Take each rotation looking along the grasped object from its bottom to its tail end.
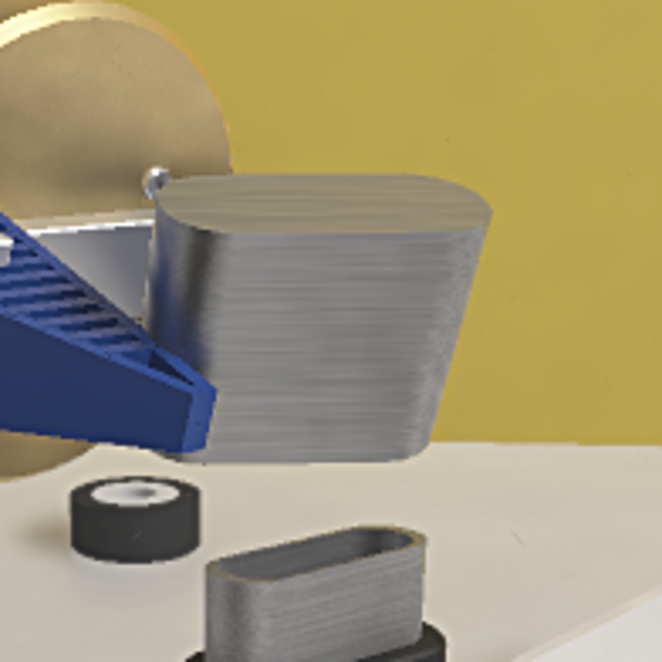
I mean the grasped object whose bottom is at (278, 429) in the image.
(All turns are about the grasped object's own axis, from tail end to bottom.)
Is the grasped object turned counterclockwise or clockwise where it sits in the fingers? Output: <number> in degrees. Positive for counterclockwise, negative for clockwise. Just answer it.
+29.3

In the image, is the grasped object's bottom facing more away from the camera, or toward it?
Away
